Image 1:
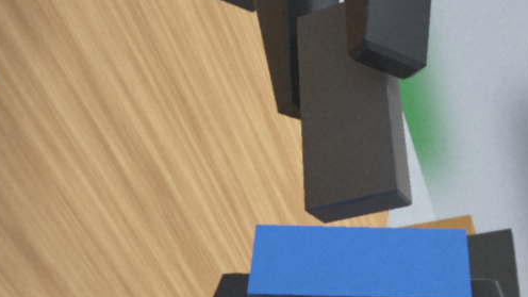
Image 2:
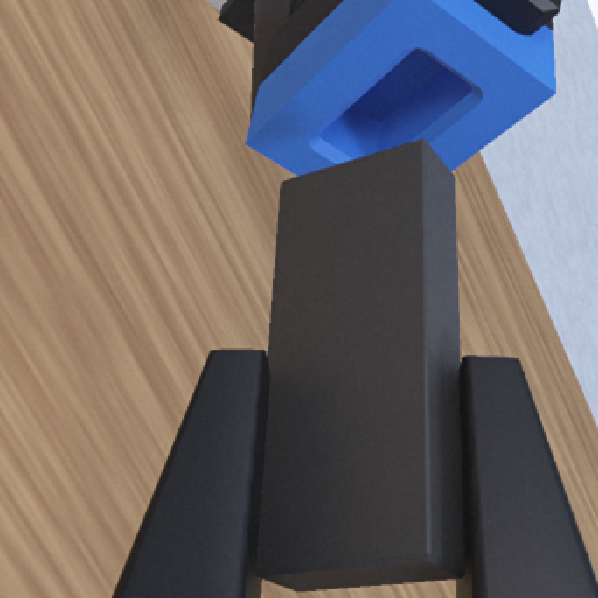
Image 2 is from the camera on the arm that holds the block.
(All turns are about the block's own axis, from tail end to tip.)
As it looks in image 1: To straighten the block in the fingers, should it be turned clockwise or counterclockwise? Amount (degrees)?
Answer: 29° counterclockwise
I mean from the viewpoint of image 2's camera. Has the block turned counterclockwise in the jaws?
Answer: Yes
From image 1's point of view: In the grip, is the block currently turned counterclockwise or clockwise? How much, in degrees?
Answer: 29° clockwise
